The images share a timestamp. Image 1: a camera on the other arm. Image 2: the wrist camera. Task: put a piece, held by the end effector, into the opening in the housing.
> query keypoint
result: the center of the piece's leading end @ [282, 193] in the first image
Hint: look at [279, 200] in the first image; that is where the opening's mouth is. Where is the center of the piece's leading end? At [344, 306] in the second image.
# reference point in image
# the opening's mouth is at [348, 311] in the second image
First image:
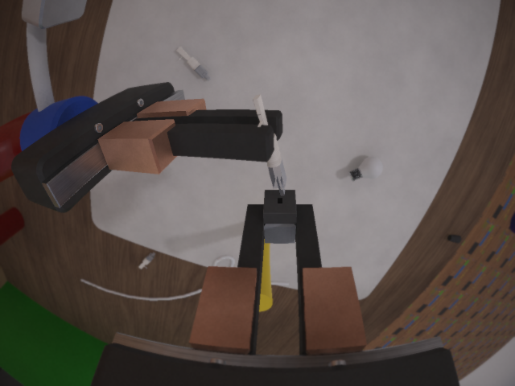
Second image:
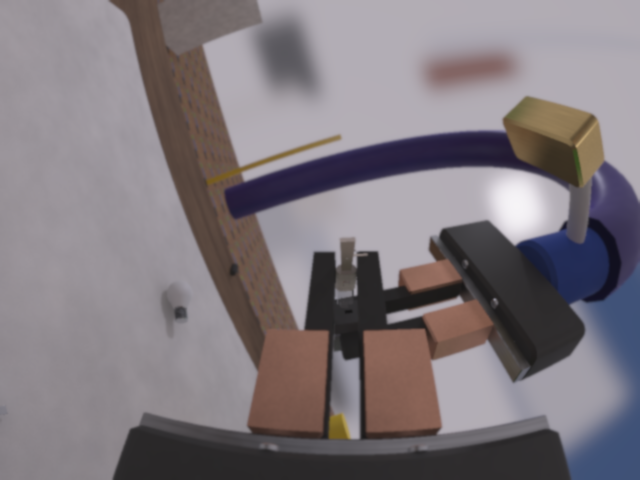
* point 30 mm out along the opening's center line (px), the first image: [279, 145]
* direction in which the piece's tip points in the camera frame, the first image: [0.26, 0.78, 0.57]
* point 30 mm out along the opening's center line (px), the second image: [351, 264]
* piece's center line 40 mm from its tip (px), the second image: [347, 253]
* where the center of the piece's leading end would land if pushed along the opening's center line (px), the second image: [344, 310]
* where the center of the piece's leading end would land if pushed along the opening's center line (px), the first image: [282, 197]
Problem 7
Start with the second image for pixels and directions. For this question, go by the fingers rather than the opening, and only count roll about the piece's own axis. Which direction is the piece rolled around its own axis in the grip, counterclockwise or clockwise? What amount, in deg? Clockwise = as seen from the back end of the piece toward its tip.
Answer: Hard to tell from this view: somewhere between 15° clockwise and 18° counterclockwise. A closer look or another angle would help.
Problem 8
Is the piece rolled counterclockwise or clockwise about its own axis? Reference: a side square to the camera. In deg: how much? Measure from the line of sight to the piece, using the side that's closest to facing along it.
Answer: Unclear from this view: probably between 13° clockwise and 33° counterclockwise. I'd look again from closer, or from another side.
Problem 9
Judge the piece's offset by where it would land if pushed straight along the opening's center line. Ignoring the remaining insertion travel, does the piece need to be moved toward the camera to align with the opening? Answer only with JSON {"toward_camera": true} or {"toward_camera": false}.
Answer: {"toward_camera": true}
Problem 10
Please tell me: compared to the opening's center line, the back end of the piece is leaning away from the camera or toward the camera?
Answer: toward
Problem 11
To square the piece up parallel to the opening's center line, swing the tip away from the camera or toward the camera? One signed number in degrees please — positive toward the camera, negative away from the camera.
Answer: 12
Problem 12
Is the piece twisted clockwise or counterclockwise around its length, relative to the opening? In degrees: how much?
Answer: Can't tell exactly from this view: somewhere between 33° clockwise and 0°. A closer look or another angle would help.
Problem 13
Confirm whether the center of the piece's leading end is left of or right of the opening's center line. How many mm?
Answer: left, 2.3 mm
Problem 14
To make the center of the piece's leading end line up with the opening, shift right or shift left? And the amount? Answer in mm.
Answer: right, 2.3 mm
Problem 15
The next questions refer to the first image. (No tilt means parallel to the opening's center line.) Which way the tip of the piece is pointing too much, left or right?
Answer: It points too much to the right.
